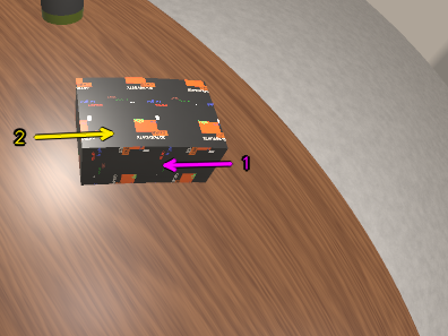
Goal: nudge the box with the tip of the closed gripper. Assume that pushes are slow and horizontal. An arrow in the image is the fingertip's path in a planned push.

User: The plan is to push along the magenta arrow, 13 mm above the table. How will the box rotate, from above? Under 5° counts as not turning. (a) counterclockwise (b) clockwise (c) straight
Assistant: b
